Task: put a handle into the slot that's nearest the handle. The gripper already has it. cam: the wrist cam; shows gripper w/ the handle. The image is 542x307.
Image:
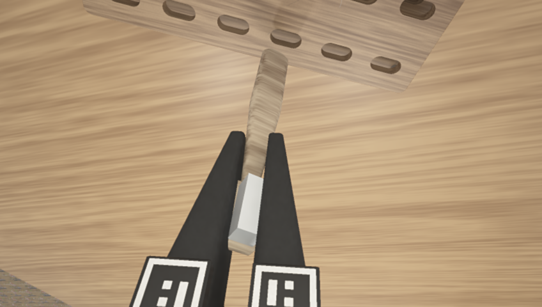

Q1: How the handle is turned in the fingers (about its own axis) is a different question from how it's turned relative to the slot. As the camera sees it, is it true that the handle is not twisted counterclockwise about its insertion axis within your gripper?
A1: Yes
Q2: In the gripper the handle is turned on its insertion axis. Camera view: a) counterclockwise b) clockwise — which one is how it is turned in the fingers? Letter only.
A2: b
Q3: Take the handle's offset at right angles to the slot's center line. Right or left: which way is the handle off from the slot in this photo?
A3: It's off to the left.
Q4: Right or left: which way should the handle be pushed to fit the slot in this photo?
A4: It should be pushed to the right.
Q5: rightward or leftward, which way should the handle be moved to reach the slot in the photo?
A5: rightward
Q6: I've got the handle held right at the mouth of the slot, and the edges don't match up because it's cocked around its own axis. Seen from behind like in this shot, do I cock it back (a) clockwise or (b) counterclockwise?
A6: b
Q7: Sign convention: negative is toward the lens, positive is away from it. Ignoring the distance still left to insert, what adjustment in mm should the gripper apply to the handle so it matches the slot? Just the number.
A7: -4
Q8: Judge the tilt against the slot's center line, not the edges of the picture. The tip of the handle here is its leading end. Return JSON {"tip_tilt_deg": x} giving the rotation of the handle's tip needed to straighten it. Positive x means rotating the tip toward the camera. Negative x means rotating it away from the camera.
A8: {"tip_tilt_deg": -2}
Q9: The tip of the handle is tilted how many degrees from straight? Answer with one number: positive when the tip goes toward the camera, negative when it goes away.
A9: +2°
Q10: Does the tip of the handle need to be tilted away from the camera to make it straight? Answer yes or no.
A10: yes
